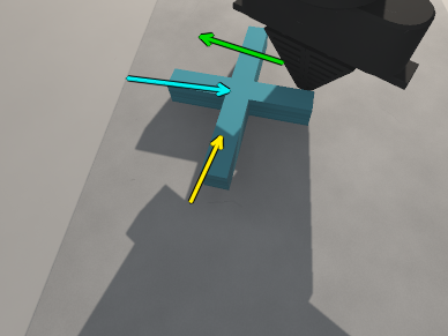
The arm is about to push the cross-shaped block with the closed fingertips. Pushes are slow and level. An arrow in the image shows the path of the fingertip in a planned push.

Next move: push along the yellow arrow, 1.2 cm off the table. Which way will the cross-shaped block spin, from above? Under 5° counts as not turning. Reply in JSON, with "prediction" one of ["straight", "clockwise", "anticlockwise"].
{"prediction": "straight"}
